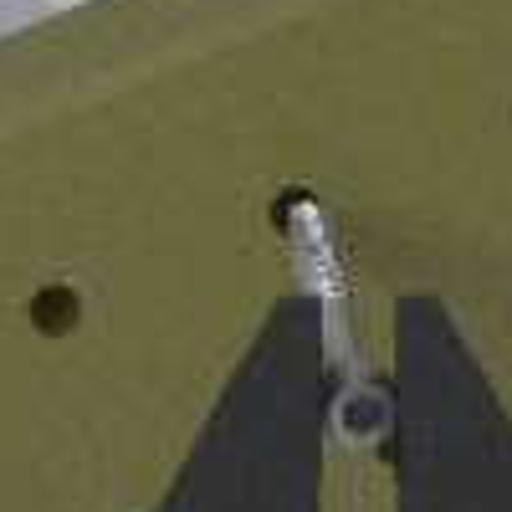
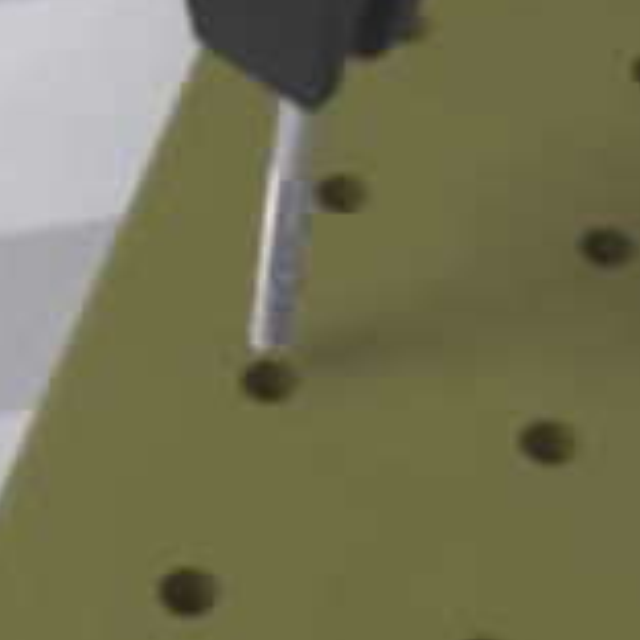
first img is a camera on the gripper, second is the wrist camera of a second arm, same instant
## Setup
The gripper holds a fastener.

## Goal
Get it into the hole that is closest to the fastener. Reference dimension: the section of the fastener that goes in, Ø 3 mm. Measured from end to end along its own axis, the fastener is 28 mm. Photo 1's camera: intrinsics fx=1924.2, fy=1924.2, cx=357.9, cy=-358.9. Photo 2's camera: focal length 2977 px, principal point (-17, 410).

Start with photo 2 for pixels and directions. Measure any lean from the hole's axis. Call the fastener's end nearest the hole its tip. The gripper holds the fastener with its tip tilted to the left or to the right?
The tip is tilted to the left.
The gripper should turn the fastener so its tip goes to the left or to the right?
So the tip goes to the right.
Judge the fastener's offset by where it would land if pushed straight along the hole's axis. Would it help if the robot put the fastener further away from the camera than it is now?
No
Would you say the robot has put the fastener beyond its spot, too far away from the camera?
Yes
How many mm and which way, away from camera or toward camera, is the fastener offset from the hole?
1.2 mm away from the camera.
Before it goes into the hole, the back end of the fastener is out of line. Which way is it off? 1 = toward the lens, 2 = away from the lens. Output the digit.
2
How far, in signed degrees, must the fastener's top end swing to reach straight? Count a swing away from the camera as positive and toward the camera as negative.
-7°
